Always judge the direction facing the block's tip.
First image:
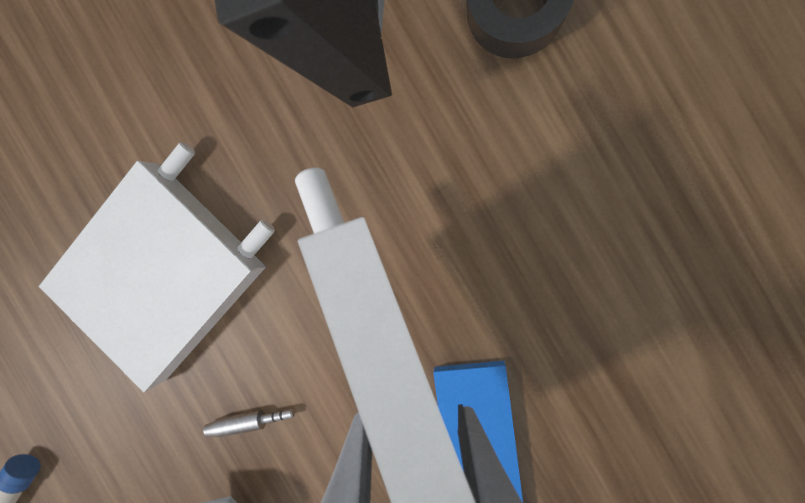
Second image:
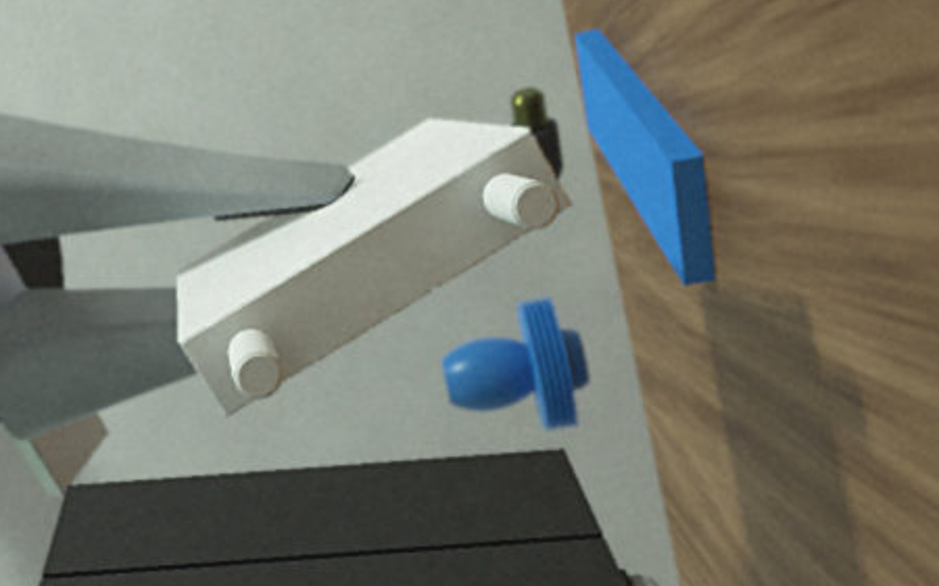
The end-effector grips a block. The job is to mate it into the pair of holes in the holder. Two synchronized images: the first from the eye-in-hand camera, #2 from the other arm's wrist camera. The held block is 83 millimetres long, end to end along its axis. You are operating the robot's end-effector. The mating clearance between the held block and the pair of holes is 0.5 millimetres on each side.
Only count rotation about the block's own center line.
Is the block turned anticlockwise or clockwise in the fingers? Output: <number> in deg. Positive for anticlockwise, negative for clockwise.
6
